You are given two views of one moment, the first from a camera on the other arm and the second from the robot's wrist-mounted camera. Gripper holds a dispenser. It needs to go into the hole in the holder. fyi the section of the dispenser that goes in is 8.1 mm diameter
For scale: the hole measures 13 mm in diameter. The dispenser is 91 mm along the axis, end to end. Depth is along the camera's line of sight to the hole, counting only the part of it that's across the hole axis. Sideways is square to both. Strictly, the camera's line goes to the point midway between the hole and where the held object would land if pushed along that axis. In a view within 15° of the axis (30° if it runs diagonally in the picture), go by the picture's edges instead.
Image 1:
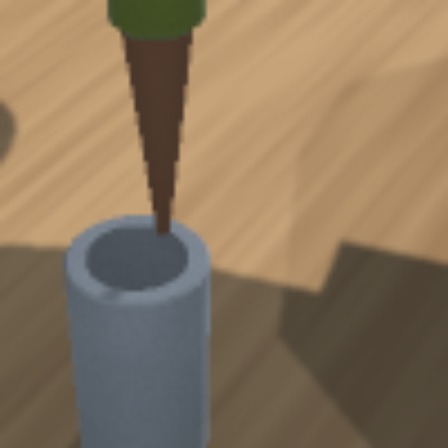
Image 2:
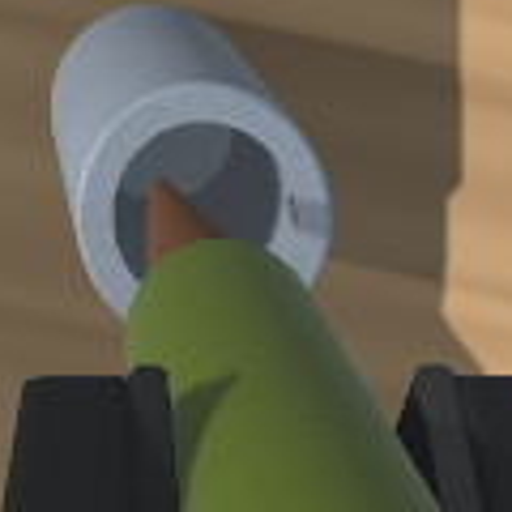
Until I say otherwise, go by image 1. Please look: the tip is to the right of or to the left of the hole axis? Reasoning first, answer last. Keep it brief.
Tip at x=163, y=231, hole at x=136, y=256
Gap along the axis ≈ 2.1 mm
Pushed straight in, it lands at x=163, y=245
Its miss has a component of 27.2 px right
Scale that way ≈ 8.06 px/mm
Offset = 27.2 / 8.06 = 3.4 mm
So: Right
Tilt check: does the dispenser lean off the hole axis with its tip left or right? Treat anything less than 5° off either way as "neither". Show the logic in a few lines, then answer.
Tip at x=163, y=231
30 mm back along its center line: x=156, y=15
If it were straight, that would be at x=156, y=15
The difference has a component of 0.0 px right
At about 9.27 px/mm, that's 0.0 / 9.27 = 0.0 mm
Its rear end leans asin(0.0 / 30) = 0° that way
So: neither
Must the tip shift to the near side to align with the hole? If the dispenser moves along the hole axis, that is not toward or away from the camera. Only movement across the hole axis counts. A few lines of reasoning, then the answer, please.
Image 1: tip at x=163, y=231, hole at x=136, y=256
Image 2: tip at x=160, y=190, hole at x=204, y=216
Let g be the gap along the axis, d the offset away from image 1's camera, and s the offset to the right in image 1
s ≈ 3.4 mm
In image 1 it looks 3.0 mm out along the axis: 0.78 g + 0.63 d - 0.01 s = 3.0
In image 2 it looks -2.0 mm across the axis (right is positive): -1.0 d + 0.07 s = -2.0
Solving: g = 2.1 mm, d = 2.2 mm
So: Yes
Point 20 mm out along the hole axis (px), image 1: x=130, y=119
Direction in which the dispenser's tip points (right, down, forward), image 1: [0.08, 0.66, 0.74]
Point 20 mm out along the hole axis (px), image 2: x=249, y=310
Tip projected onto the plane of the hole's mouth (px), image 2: x=156, y=182
